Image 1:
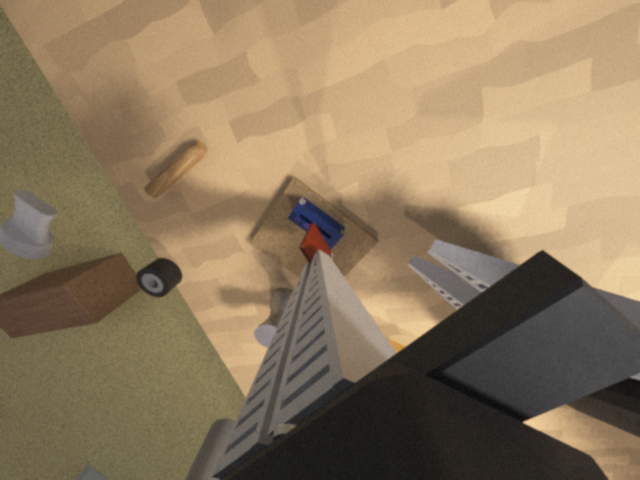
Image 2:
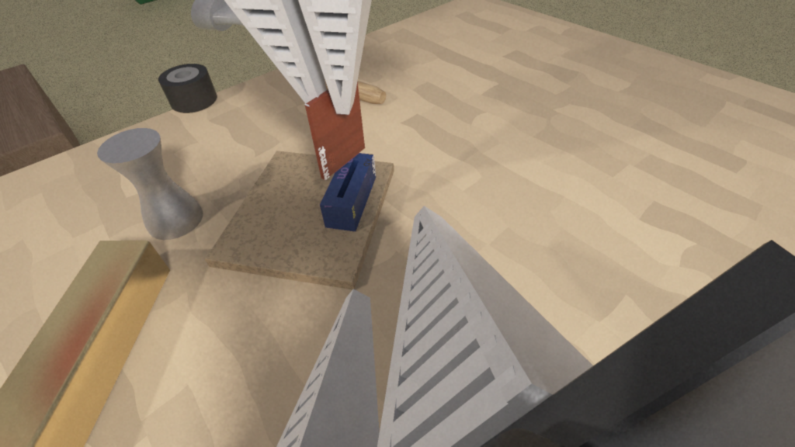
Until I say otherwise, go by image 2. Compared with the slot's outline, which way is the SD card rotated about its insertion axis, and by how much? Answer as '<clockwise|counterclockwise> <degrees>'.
clockwise 24
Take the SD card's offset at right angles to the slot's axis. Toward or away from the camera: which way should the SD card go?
Away from the camera
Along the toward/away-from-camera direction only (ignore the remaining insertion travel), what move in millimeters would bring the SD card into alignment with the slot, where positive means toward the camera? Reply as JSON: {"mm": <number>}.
{"mm": -7}
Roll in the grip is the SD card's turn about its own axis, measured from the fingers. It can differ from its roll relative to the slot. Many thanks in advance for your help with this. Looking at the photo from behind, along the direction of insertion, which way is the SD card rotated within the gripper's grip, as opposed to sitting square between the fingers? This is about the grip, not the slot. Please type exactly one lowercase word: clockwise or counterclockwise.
clockwise
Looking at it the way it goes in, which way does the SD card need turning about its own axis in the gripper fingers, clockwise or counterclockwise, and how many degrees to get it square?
24° counterclockwise
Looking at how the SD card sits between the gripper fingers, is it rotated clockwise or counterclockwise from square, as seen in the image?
Clockwise
